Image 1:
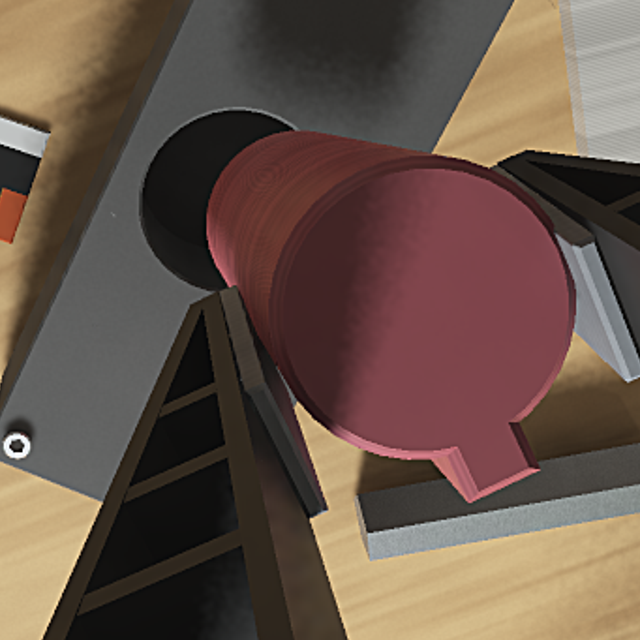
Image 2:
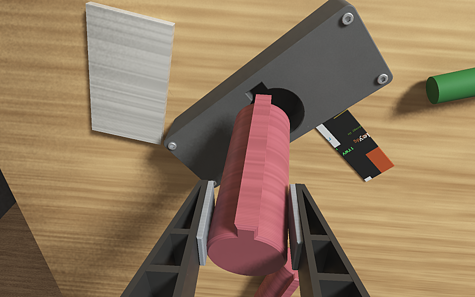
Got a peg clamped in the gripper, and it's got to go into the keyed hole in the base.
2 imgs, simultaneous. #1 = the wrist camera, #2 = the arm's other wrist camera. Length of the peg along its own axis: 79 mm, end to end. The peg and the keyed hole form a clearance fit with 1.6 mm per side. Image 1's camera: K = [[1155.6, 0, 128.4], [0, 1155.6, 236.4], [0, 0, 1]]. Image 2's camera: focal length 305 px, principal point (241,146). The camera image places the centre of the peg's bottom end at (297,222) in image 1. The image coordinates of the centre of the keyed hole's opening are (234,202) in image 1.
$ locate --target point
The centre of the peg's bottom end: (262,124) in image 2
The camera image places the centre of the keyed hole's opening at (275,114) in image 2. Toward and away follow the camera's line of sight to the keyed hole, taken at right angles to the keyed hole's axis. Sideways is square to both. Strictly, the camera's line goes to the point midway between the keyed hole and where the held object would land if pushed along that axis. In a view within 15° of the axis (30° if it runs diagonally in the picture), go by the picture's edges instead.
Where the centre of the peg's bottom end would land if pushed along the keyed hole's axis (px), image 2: (262,110)
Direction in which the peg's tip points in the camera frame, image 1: [-0.01, -0.12, 0.99]
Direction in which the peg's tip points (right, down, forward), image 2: [0.13, -0.67, 0.73]
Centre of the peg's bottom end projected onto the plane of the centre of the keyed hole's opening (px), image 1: (283,196)
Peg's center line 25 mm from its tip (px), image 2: (258,155)
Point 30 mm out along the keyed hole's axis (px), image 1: (253,253)

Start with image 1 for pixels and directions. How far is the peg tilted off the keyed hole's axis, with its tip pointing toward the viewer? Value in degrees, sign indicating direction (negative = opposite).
-9
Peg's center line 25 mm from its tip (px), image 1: (324,241)
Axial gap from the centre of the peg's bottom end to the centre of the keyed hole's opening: 16.9 mm

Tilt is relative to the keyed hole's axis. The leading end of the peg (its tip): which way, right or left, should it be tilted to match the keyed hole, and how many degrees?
Right, 4°

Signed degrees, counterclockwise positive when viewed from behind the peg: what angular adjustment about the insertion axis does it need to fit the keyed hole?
+39

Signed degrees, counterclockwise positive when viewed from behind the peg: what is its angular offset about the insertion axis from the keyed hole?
-39

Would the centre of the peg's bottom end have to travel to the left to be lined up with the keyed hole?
Yes
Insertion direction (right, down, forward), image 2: [0.05, -0.56, 0.83]
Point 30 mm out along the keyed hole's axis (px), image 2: (278,141)

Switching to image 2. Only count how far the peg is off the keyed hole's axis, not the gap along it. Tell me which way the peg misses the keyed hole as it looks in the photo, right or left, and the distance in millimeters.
Left, 7.9 millimeters
